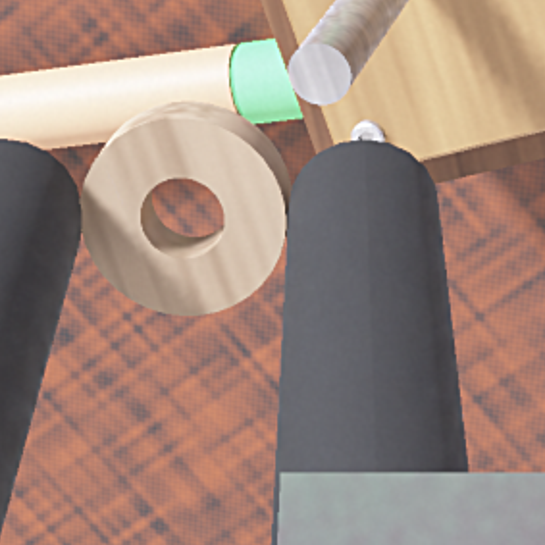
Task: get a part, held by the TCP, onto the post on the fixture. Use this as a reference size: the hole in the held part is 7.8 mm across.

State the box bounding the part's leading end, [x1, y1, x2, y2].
[93, 100, 293, 291]
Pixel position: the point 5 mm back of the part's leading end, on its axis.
[184, 214]
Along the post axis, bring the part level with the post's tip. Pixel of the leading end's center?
[280, 85]
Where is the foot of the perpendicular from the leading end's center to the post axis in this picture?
[237, 186]
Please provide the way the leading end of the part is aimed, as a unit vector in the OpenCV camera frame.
[0.08, -0.30, 0.95]
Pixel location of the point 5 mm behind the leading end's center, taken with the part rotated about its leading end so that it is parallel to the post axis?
[176, 218]
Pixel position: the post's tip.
[319, 74]
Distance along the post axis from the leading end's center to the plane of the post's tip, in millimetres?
32 mm
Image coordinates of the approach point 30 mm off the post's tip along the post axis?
[242, 179]
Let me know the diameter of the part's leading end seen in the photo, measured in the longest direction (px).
202
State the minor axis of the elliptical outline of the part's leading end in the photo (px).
188
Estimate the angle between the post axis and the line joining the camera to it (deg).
24
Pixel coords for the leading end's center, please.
[192, 197]
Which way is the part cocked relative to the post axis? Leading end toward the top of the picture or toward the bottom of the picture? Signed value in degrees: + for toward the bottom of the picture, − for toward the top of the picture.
5
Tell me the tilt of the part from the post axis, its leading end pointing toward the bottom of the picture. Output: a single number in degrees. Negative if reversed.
5
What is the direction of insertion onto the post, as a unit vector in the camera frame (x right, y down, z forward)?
[0.22, -0.37, 0.90]
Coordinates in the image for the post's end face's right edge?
[351, 76]
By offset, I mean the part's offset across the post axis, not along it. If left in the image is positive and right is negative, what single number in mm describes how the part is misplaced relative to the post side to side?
+4 mm
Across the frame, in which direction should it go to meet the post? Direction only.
right
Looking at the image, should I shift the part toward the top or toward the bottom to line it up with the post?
Shift it toward the top of the image.
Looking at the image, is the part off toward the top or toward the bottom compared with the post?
It's off toward the bottom of the image.
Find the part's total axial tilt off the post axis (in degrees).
10
